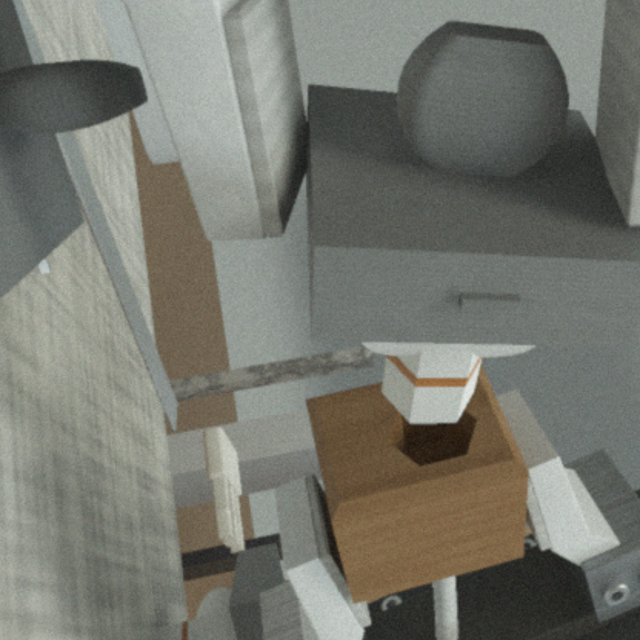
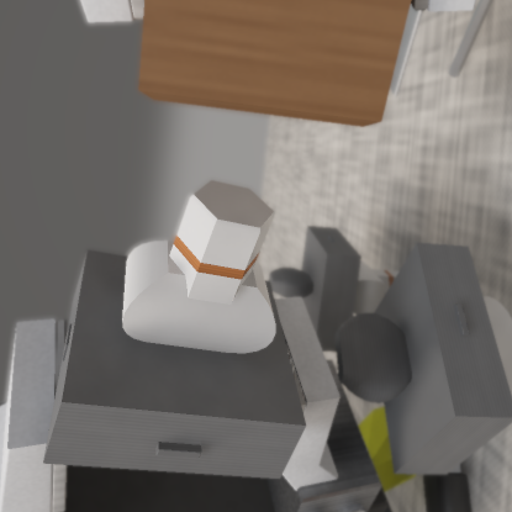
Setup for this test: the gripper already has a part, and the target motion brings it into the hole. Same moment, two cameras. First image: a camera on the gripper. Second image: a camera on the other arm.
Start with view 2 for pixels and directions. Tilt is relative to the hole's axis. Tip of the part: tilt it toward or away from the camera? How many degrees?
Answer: Toward, 2°
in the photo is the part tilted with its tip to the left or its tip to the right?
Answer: right
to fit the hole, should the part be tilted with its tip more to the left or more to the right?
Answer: left
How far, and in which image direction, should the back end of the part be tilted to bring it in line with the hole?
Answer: 11° to the right
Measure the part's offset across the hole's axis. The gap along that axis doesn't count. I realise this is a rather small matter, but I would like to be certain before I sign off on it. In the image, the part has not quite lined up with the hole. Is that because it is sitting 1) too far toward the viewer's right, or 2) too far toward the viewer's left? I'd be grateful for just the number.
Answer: 1
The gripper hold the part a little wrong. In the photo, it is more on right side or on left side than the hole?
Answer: Right side
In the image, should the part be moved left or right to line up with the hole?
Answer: Left
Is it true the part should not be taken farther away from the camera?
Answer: No
